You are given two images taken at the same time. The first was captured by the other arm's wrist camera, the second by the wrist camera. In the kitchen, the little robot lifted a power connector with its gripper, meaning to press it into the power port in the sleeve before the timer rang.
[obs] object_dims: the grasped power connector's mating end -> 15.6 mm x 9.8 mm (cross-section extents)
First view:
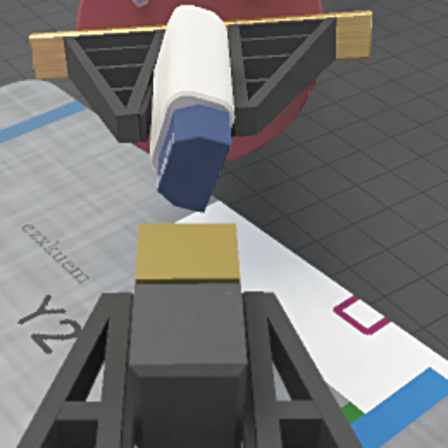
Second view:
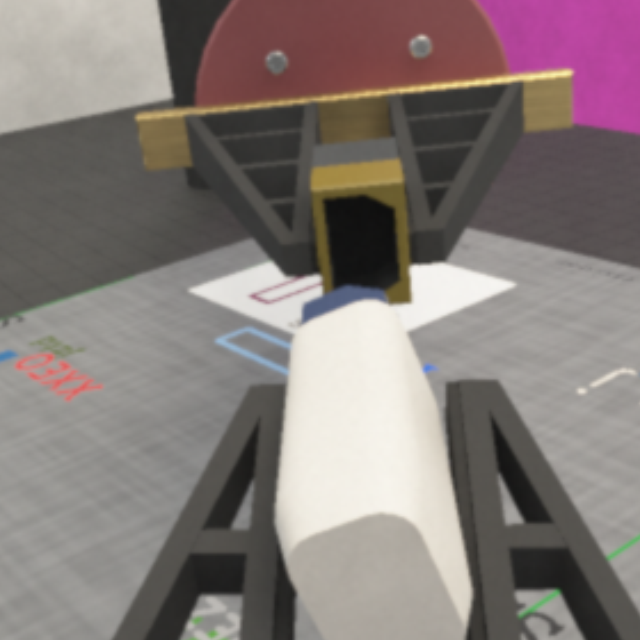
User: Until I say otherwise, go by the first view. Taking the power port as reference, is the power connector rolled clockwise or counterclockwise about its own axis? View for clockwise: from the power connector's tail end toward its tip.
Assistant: counterclockwise

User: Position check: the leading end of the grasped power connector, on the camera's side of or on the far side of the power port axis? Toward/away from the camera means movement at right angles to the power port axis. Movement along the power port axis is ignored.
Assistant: far side

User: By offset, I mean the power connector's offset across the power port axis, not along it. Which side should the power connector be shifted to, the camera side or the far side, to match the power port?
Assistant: The camera side, 2.3 mm.
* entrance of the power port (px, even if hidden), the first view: [187, 273]
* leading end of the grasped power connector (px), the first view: [191, 174]
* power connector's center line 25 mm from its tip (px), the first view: [190, 104]
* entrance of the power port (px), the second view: [363, 248]
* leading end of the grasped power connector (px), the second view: [363, 341]
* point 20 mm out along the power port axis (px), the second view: [366, 296]
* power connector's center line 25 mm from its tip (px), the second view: [368, 436]
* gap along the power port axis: 29.7 mm
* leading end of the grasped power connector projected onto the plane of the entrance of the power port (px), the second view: [359, 263]
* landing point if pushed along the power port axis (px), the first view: [193, 284]
